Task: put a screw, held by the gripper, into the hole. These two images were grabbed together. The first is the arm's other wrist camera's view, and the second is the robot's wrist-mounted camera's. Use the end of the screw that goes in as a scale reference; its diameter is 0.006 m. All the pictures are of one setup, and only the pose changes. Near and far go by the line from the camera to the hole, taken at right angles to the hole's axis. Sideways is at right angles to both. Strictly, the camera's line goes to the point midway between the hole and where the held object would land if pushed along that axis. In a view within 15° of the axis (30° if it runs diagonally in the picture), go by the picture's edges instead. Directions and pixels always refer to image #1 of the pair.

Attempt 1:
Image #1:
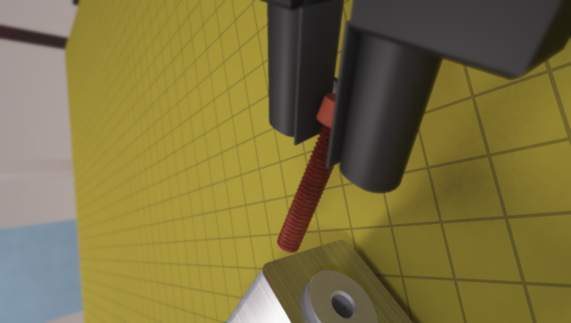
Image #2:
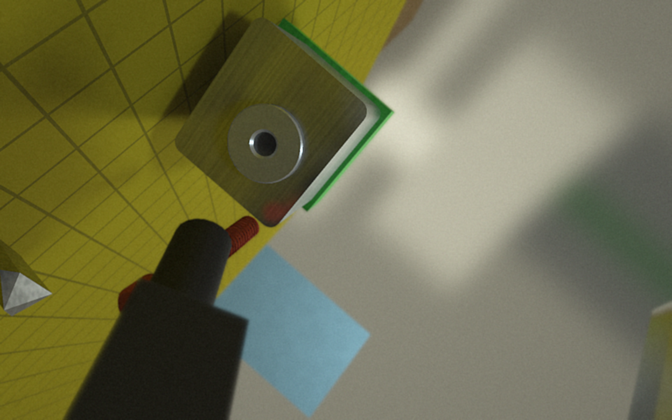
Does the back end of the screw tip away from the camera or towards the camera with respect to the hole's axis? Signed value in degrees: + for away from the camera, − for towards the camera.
4
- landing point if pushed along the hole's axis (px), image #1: (277, 260)
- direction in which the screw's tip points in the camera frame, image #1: [-0.31, 0.87, 0.39]

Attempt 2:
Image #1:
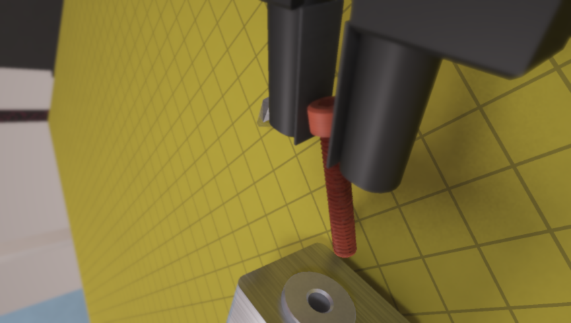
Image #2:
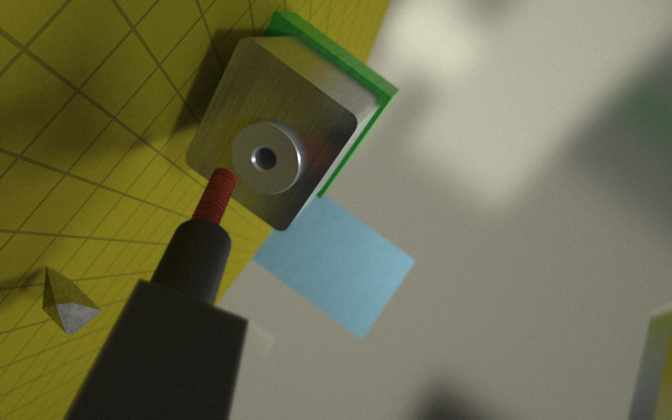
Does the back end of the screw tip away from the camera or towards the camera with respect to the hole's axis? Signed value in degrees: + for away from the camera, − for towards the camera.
-12
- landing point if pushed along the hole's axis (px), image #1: (323, 294)
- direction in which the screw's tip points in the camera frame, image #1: [0.17, 0.88, 0.45]

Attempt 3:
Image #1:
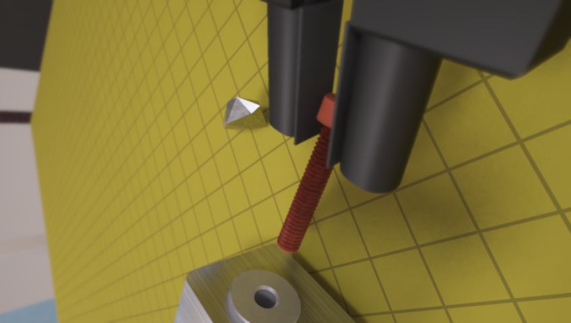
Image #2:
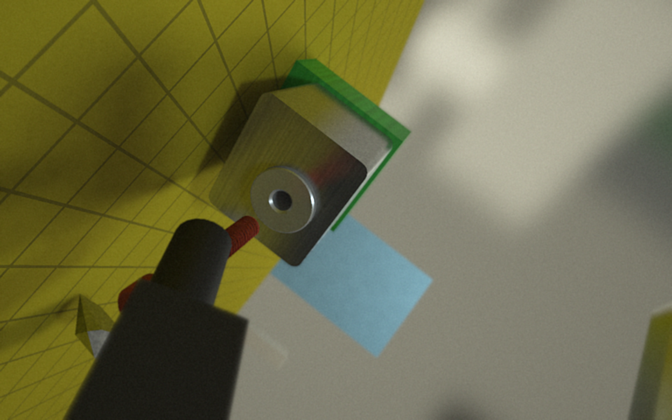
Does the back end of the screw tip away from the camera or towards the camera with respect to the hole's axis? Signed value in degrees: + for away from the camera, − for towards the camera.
0
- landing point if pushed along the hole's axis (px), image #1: (266, 296)
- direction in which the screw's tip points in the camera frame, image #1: [-0.31, 0.87, 0.39]

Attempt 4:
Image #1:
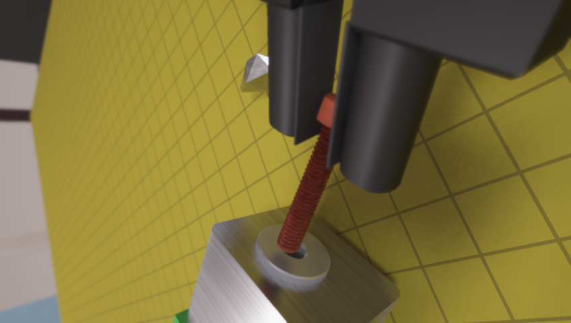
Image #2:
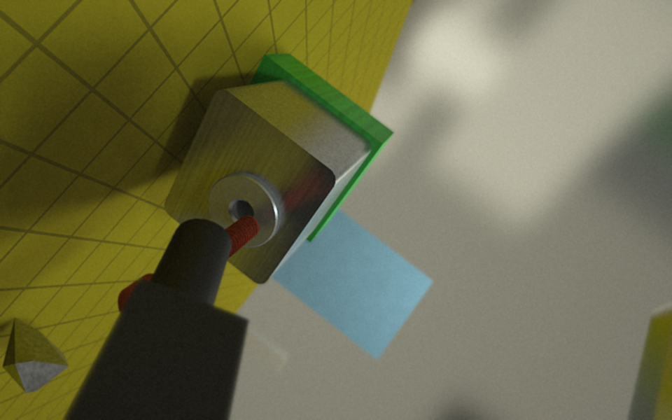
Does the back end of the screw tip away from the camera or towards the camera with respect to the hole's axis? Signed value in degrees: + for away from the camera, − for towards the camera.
0
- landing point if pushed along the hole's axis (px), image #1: (284, 253)
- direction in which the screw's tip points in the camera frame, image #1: [-0.31, 0.87, 0.39]

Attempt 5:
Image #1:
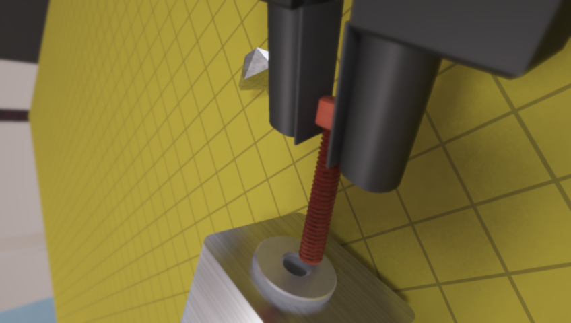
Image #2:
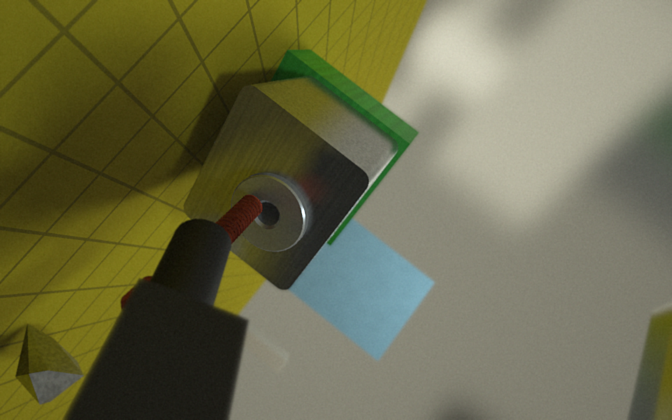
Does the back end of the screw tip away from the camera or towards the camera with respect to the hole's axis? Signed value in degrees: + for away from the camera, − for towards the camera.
1
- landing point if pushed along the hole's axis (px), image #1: (309, 259)
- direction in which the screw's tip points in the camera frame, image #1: [-0.14, 0.93, 0.33]

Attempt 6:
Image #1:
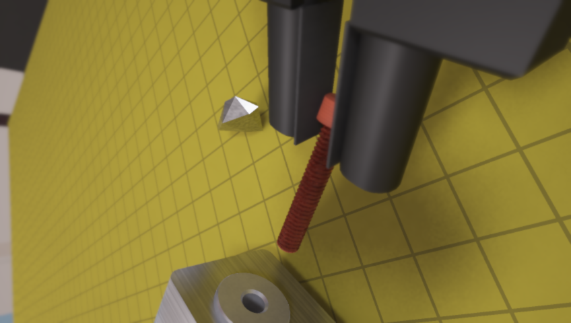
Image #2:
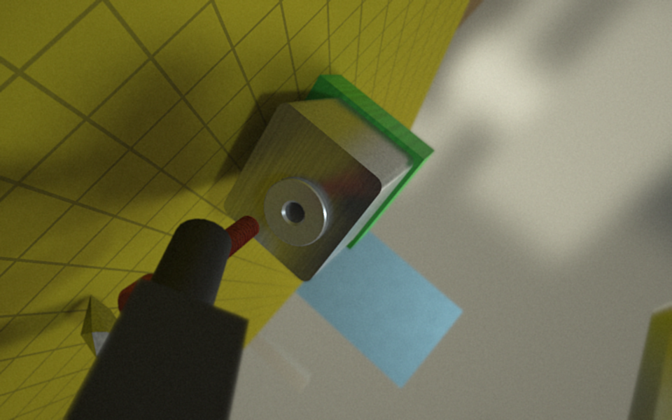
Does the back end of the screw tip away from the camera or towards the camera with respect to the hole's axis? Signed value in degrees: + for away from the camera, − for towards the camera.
-5
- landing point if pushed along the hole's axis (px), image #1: (262, 295)
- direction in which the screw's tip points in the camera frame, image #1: [-0.31, 0.87, 0.39]
